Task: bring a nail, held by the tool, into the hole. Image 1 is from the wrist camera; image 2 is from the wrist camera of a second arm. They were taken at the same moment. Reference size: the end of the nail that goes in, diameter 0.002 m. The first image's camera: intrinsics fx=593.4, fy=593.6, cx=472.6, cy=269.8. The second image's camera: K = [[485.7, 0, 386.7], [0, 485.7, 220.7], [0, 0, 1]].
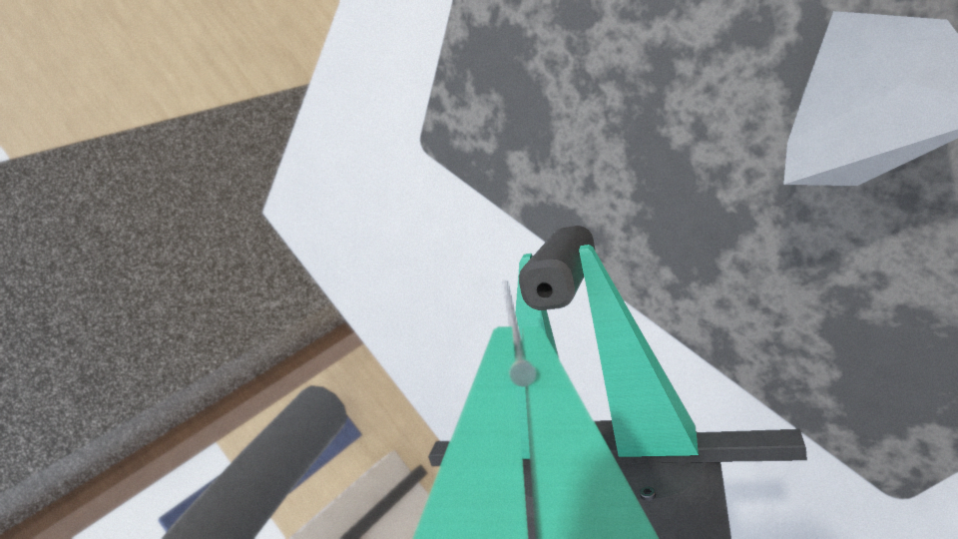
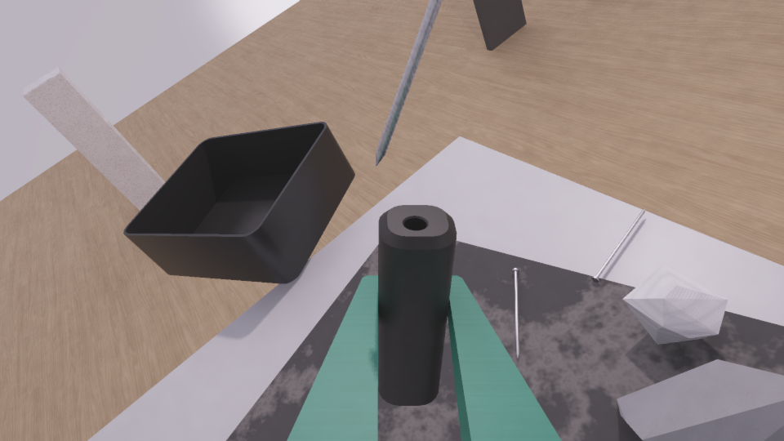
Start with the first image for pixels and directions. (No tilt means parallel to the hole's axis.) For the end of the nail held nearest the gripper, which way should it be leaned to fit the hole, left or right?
left
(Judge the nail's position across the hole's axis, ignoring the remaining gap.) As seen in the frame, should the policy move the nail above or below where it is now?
Below
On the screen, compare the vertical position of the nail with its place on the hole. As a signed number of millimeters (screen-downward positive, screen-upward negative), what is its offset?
-5 mm
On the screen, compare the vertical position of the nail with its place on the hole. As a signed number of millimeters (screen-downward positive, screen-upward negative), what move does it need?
+5 mm
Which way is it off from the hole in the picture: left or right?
Left
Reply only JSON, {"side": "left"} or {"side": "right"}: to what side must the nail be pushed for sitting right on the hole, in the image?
{"side": "right"}
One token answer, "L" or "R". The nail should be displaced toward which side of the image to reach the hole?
R
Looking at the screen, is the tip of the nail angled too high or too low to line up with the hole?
Too low
